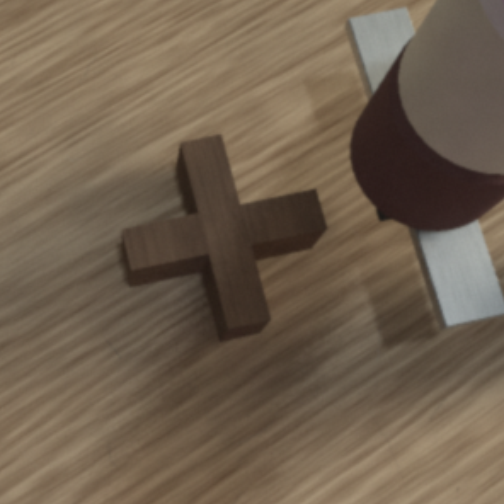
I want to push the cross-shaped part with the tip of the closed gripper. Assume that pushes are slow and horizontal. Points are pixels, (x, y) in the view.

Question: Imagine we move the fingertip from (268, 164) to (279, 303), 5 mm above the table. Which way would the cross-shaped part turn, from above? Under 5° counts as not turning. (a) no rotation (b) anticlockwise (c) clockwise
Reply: c
